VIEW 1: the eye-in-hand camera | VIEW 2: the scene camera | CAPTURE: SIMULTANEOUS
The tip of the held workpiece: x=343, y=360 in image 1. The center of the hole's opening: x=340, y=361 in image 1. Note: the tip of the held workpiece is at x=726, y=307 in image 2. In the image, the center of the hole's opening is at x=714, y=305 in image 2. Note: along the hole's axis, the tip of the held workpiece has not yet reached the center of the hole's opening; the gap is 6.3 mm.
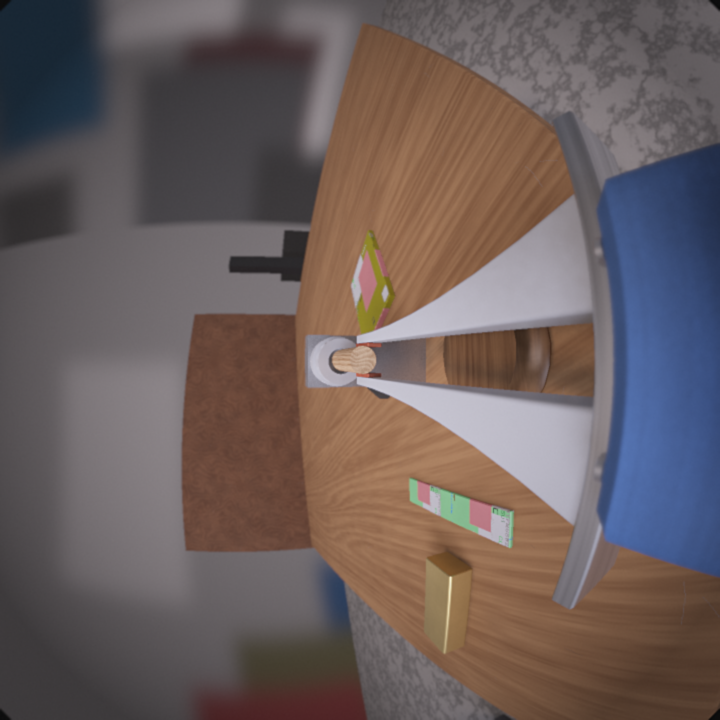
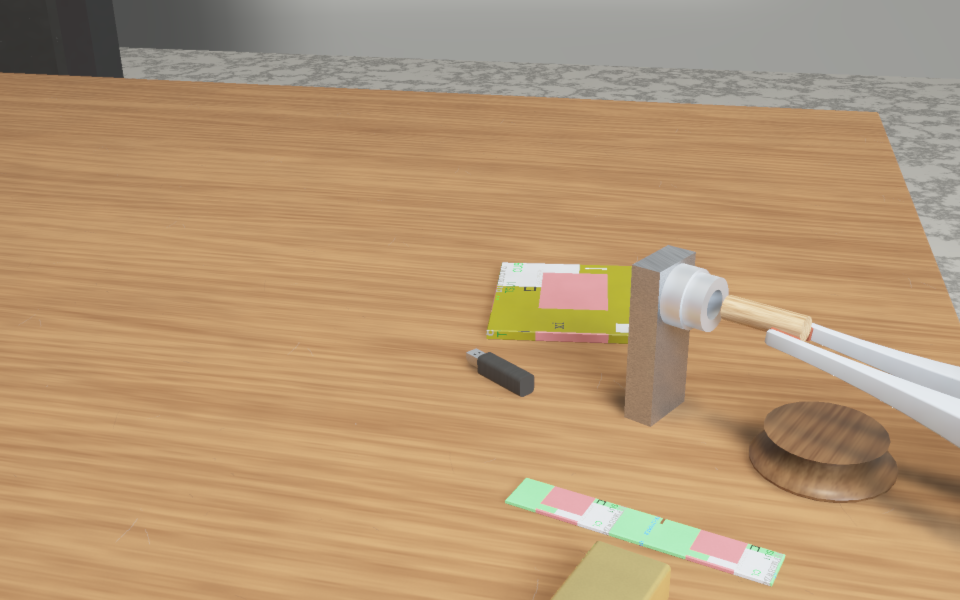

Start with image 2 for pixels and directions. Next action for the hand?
It's lined up and straight, so guide it straight in.

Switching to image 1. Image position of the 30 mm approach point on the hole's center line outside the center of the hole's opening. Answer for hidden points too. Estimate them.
x=353, y=361

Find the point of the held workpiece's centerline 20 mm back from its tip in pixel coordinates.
x=351, y=360

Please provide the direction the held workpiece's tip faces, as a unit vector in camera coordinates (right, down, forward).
[-0.28, 0.00, 0.96]

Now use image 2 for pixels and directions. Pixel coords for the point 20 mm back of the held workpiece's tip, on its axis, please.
x=763, y=317

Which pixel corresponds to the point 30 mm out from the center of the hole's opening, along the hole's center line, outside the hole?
x=769, y=320

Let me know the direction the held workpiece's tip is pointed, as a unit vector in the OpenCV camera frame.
[-0.77, -0.25, 0.59]

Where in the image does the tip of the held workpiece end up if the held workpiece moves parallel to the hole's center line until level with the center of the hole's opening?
x=715, y=304

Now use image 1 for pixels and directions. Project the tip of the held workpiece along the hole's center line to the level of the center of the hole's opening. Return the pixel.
x=340, y=360
